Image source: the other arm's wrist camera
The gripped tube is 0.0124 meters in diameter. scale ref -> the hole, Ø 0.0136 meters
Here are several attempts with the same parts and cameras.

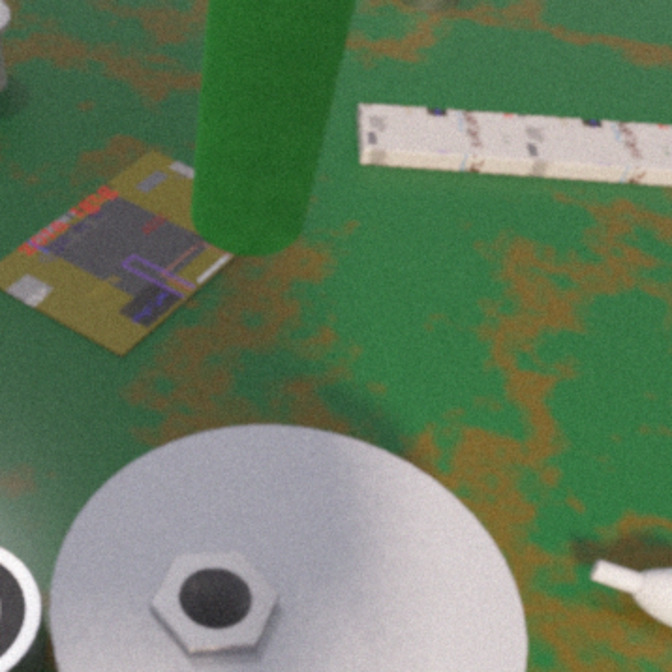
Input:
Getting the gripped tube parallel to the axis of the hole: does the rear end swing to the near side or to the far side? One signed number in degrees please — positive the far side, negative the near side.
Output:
5.3
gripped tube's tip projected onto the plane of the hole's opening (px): (198, 581)

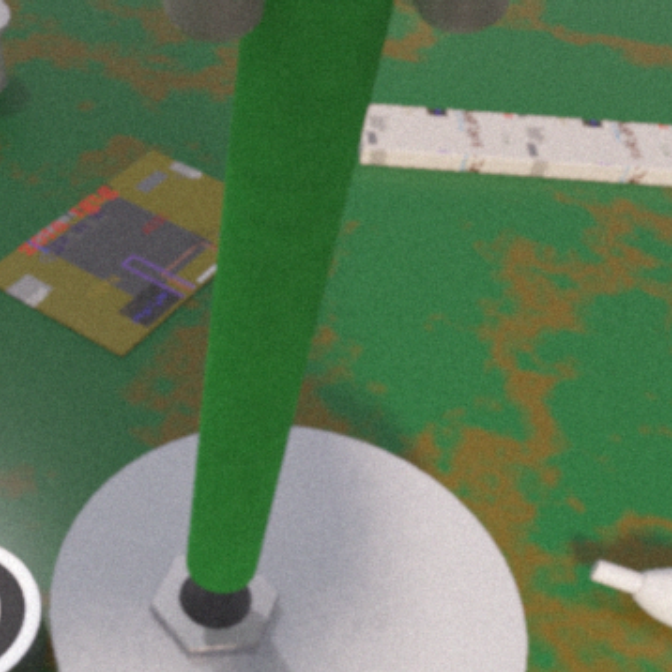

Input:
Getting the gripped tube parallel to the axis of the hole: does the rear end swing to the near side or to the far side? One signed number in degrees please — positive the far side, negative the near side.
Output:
0.0
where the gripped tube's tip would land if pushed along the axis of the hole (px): (215, 597)

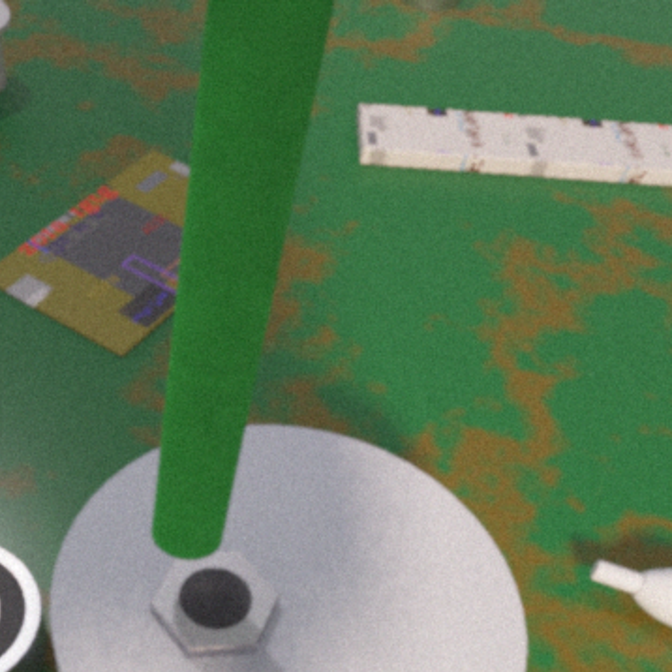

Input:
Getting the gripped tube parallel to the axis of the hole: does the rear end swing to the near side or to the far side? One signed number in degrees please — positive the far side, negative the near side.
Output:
-8.0
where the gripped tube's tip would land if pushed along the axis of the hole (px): (182, 575)

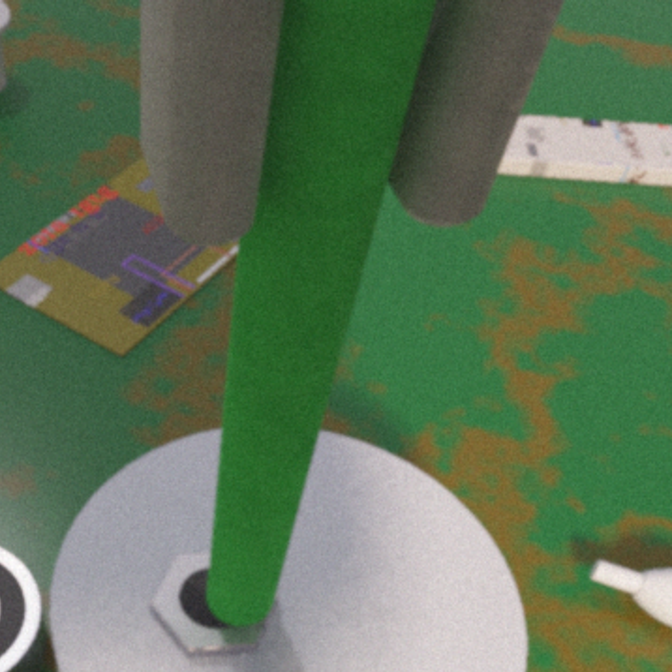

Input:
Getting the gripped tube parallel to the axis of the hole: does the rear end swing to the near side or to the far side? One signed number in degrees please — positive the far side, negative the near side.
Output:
7.0
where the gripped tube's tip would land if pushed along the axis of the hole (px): (239, 599)

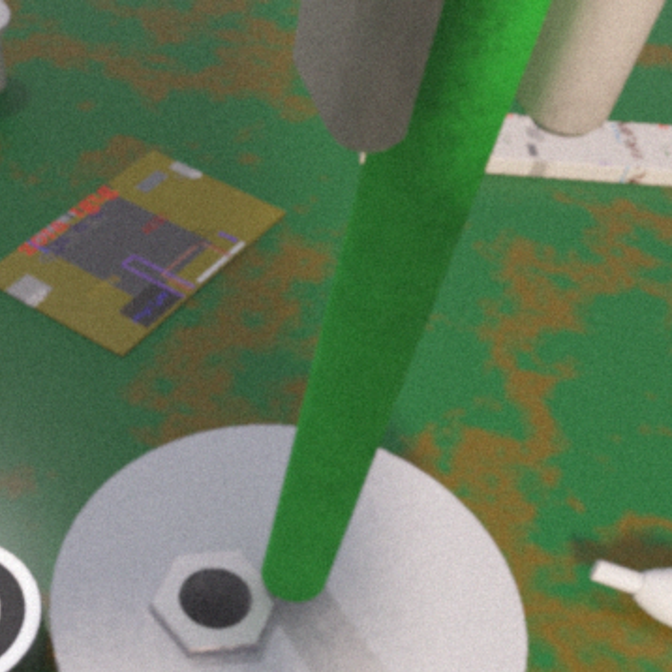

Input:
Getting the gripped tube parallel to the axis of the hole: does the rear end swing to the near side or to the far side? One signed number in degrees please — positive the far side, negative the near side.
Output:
0.0
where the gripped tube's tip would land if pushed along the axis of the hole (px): (293, 577)

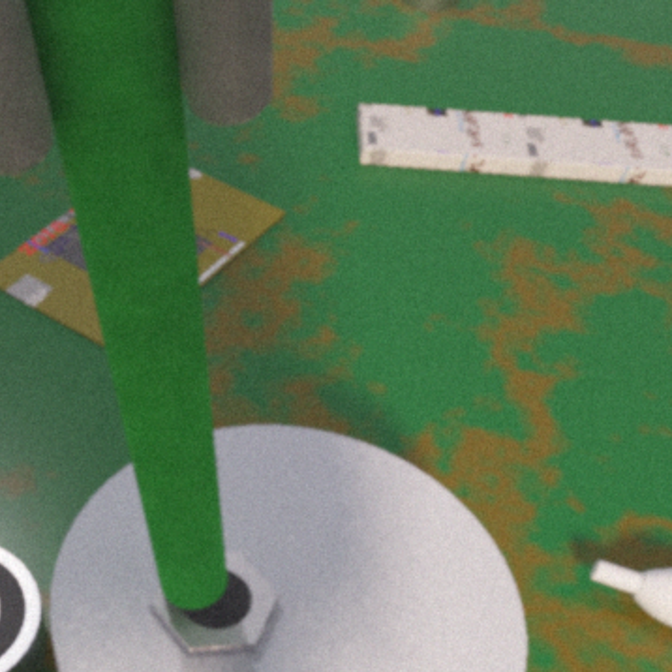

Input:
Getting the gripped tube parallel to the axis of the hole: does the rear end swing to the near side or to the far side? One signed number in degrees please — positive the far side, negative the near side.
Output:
2.1
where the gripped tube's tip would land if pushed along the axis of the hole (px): (192, 587)

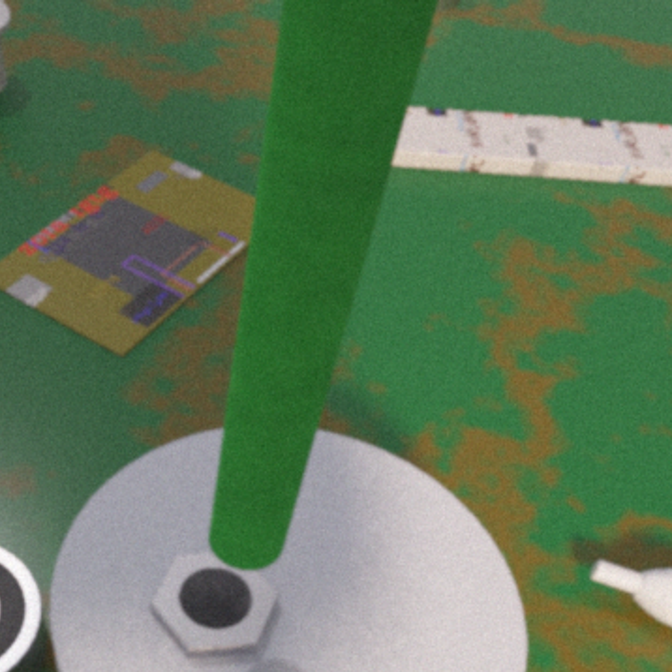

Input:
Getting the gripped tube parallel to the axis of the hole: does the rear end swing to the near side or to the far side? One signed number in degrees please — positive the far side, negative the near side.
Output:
0.0
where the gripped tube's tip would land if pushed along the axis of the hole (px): (232, 604)
